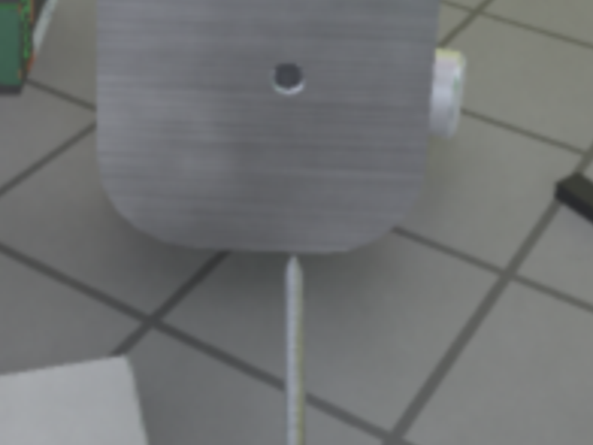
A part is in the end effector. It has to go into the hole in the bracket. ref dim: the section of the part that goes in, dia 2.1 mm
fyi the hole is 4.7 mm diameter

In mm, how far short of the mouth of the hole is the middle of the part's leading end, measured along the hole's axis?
44 mm
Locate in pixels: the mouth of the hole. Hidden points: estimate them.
(288, 77)
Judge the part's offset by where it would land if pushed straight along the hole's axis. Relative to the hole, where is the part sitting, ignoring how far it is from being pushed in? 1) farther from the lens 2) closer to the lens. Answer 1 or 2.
2
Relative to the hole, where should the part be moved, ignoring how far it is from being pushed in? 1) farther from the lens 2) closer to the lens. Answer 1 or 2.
1
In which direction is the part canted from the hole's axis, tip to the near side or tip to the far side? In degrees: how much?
1° to the far side
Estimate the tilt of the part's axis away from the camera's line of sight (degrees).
37
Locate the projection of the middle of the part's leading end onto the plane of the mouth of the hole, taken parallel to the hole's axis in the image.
(295, 66)
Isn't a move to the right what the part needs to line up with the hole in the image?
No
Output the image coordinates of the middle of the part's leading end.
(293, 256)
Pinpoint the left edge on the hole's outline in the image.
(272, 77)
